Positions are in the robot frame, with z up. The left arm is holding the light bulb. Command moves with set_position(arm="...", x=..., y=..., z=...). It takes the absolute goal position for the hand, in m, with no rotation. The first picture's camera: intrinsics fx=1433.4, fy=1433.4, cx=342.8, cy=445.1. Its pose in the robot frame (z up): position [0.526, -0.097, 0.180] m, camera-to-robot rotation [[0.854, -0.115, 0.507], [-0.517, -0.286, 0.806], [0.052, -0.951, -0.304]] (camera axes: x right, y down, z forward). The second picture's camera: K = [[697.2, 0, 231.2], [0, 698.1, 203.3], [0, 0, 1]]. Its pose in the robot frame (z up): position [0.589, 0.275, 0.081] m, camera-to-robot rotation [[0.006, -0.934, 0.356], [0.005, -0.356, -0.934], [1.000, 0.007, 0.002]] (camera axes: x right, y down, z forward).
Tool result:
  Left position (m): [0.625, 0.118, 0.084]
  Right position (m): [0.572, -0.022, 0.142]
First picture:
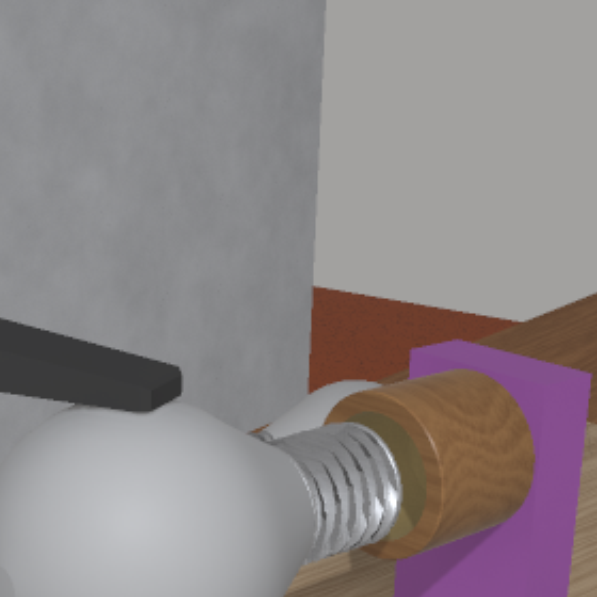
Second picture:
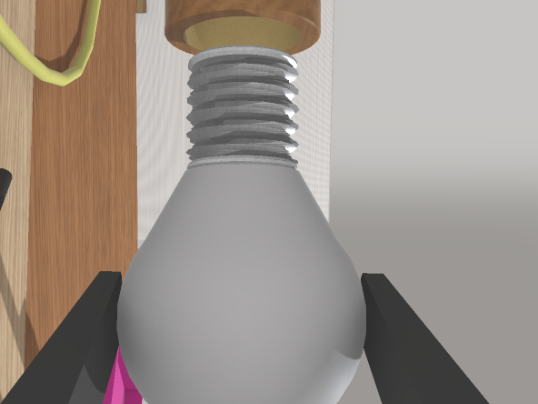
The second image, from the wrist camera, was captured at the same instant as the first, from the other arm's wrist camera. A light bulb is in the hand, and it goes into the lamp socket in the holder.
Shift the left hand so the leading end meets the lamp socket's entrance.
set_position(arm="left", x=0.630, y=0.119, z=0.084)

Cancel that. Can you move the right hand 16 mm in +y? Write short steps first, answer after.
Now at [0.572, -0.022, 0.142]
Move by [0.000, 0.016, 0.000]
x: 0.572 + 0.000 = 0.572
y: -0.022 + 0.016 = -0.006
z: 0.142 + 0.000 = 0.142
Answer: set_position(arm="right", x=0.572, y=-0.006, z=0.142)
